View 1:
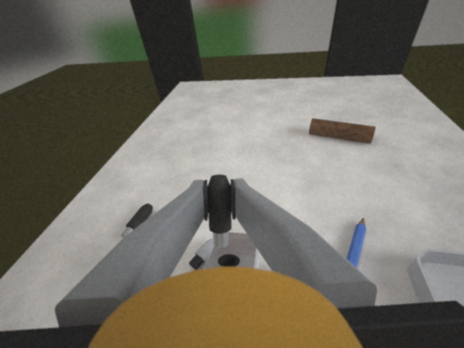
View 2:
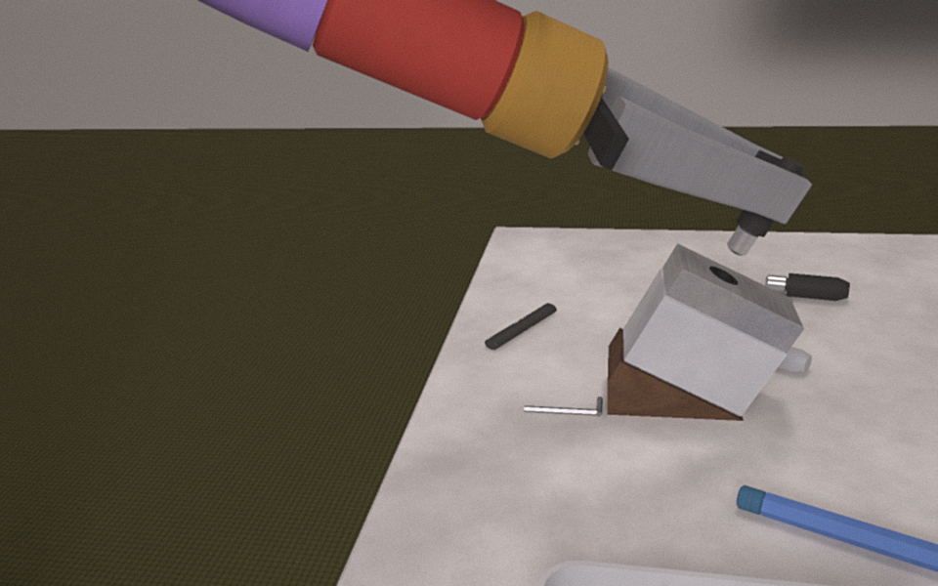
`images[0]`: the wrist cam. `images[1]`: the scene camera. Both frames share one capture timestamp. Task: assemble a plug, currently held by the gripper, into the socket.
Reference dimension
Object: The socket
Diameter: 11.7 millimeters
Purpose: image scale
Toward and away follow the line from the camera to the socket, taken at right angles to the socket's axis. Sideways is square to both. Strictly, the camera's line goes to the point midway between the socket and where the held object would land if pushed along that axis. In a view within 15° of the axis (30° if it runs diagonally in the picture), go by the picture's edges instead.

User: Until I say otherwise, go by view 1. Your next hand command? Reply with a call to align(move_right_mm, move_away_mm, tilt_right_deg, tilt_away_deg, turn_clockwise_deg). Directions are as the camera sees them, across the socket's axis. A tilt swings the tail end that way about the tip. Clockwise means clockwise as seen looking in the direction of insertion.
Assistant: align(5.5, -1.1, 0, 0, 0)
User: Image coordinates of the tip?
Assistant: (220, 245)
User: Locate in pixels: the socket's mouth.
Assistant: (228, 260)
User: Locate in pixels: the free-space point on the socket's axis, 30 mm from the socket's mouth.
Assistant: (228, 223)
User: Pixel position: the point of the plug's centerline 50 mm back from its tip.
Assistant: (218, 178)
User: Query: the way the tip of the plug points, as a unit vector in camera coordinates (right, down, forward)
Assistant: [0.02, 0.97, 0.25]
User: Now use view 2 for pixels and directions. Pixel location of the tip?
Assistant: (735, 251)
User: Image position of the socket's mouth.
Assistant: (723, 275)
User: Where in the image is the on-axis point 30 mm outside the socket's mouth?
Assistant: (757, 225)
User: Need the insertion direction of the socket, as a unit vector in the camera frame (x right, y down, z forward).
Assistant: [-0.40, 0.80, 0.44]
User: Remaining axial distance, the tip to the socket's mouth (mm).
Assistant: 11.9 mm
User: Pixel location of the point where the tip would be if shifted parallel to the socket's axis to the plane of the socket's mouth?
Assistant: (722, 271)
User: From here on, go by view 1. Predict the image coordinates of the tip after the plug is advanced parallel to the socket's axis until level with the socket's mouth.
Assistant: (221, 260)
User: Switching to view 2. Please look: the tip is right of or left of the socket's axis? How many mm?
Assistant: left, 1.8 mm
